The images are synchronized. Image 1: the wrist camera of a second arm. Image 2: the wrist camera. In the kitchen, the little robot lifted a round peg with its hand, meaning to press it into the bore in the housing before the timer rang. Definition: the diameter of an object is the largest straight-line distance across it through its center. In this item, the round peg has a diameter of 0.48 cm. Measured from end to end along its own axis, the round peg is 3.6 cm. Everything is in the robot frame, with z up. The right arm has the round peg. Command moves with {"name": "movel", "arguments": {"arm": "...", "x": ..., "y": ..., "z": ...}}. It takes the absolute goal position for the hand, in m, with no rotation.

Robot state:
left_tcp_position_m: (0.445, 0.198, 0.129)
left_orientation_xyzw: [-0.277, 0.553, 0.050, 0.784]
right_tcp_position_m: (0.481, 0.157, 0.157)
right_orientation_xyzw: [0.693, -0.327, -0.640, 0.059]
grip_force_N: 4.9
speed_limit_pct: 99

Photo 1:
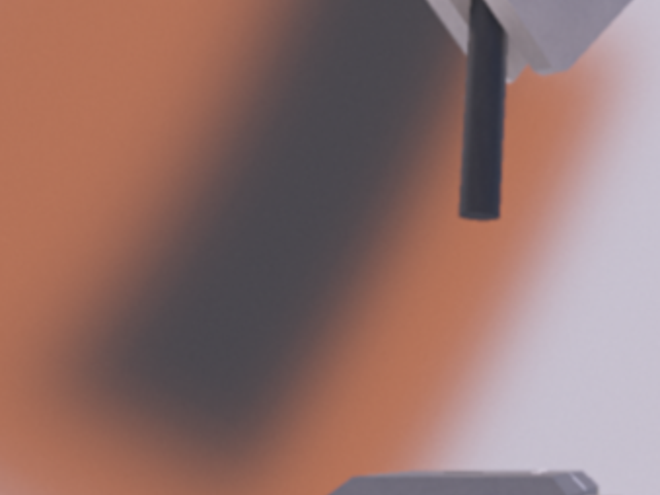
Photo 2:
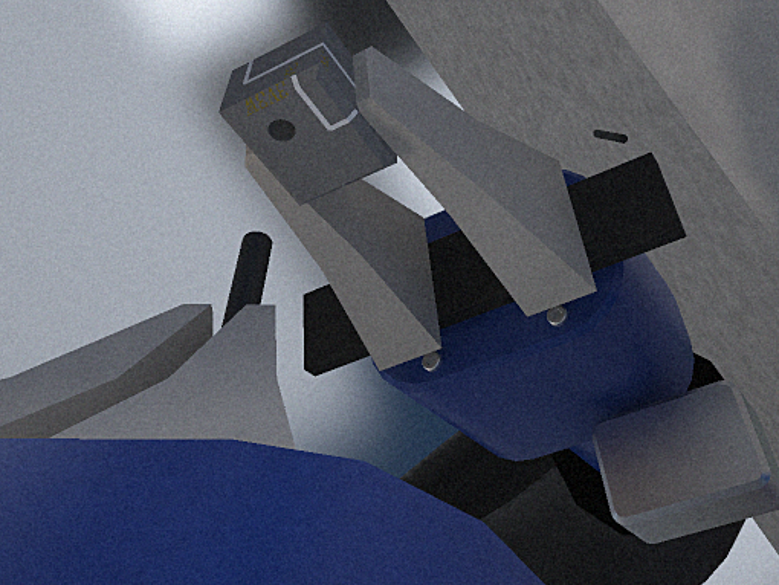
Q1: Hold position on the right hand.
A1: {"name": "movel", "arguments": {"arm": "right", "x": 0.481, "y": 0.157, "z": 0.157}}
